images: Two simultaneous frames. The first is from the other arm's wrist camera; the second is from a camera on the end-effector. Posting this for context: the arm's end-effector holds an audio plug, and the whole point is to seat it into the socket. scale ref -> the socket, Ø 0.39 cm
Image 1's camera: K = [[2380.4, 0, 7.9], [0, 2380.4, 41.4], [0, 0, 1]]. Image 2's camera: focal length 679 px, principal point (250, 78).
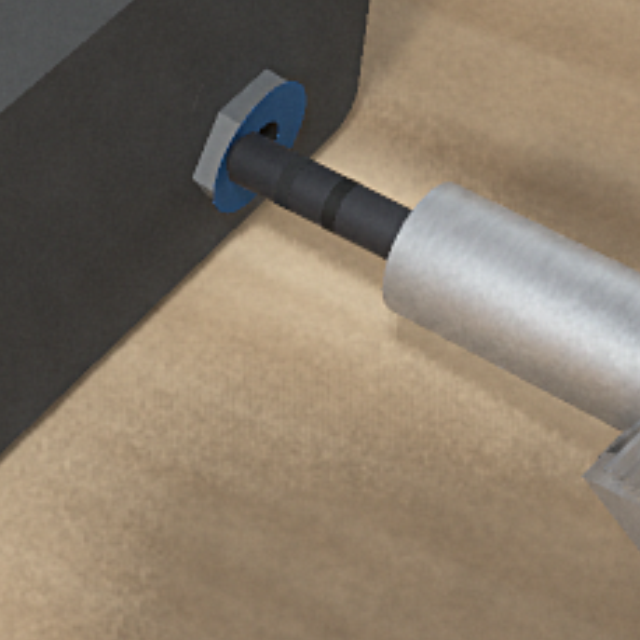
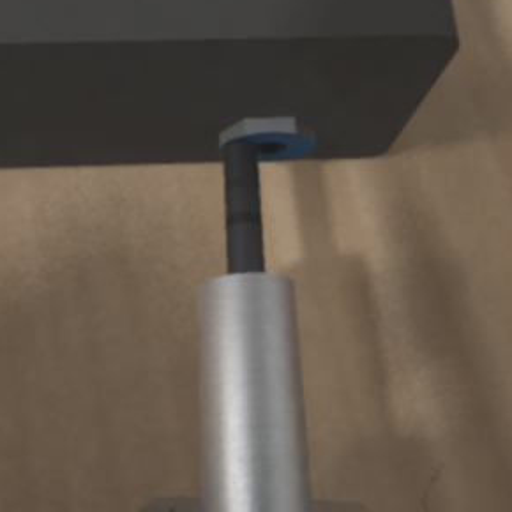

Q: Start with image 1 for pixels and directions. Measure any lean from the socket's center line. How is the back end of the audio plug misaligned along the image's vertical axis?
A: Tilted up
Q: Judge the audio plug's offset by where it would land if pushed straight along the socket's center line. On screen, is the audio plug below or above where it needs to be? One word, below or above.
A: below
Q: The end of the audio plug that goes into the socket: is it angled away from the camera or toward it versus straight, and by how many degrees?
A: Away from the camera, 5°
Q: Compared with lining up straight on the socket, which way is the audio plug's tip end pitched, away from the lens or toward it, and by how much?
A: Away from the lens, 5°
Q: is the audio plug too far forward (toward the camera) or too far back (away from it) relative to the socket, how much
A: too far forward, 3.5 mm
